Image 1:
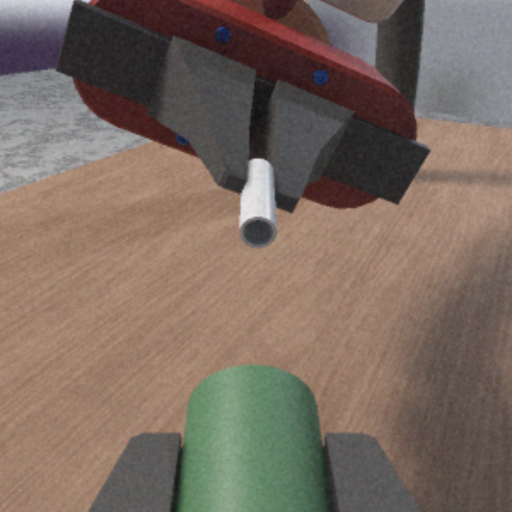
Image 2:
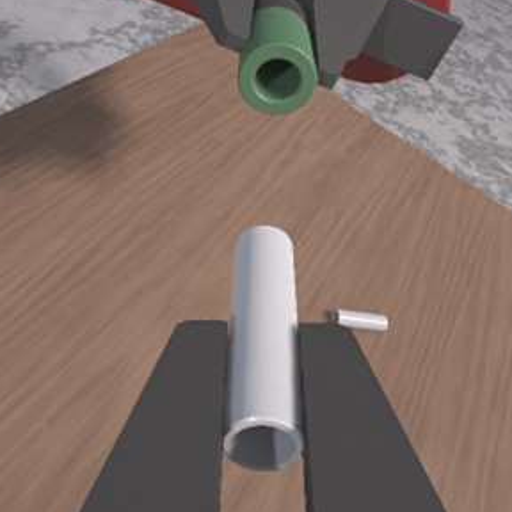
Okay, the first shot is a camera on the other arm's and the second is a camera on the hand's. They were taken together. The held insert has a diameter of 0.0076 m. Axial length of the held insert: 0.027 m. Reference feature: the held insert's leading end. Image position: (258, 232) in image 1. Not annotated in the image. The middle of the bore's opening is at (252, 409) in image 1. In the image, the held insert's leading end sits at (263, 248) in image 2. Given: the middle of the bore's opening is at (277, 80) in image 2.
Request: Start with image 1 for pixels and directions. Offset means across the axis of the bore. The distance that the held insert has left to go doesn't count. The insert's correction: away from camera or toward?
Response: Toward the camera.

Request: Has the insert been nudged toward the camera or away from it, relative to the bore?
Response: Away from it

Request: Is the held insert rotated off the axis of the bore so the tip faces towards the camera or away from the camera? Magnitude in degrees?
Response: away, 1 degree

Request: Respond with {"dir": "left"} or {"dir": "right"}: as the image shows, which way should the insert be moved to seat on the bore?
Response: {"dir": "left"}

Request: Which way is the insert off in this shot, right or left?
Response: It's off to the right.

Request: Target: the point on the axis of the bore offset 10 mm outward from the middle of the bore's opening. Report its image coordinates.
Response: (251, 352)

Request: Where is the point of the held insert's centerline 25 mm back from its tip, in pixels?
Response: (257, 176)

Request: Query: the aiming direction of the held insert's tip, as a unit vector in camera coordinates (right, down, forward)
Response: [-0.02, 0.53, -0.85]

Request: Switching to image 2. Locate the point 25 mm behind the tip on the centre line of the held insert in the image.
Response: (262, 426)

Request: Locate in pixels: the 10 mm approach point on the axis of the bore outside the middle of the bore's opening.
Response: (278, 103)

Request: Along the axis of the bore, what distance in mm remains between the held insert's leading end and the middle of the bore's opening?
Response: 47.4 mm

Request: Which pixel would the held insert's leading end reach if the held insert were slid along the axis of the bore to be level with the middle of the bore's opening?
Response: (262, 90)

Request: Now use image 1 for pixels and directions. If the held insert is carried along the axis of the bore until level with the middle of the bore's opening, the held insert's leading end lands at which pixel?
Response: (266, 426)

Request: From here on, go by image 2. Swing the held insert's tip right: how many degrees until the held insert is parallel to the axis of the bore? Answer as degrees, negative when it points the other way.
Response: 0

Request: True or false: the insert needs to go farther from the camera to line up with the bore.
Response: False
